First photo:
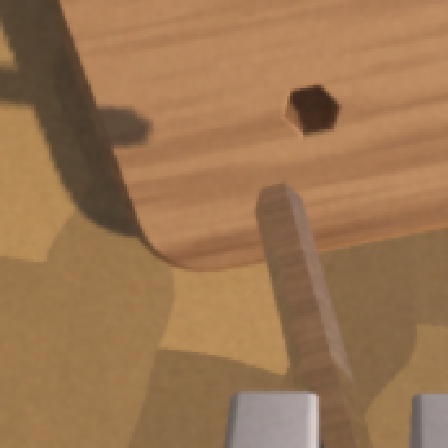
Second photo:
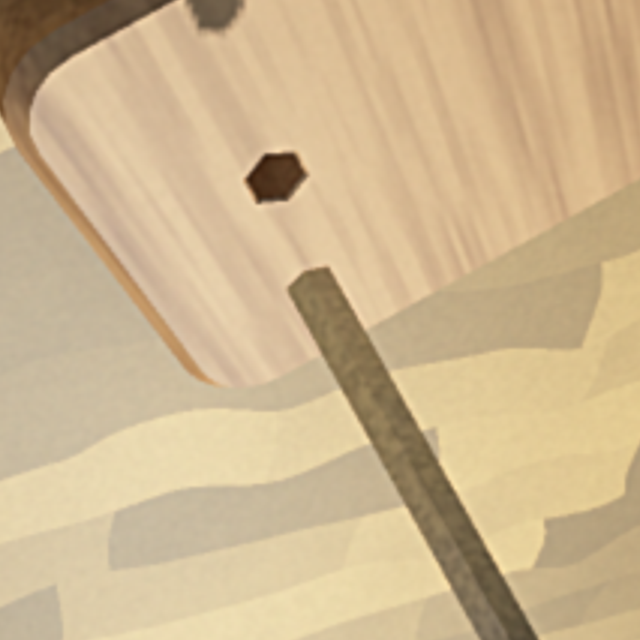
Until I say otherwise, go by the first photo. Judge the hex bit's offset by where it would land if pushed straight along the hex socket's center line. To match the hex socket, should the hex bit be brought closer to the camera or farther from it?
Closer
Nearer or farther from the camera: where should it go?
nearer
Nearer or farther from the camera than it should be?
farther
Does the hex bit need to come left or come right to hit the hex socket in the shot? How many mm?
Right, 2 mm
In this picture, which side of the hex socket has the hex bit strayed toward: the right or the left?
It has strayed toward the left.
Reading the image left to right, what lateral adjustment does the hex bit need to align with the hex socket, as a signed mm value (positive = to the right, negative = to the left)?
+2 mm
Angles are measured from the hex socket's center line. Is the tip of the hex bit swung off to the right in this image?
No.
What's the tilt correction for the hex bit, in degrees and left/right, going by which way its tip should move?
9.2° right
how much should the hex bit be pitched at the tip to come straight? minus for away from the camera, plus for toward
+3.3°
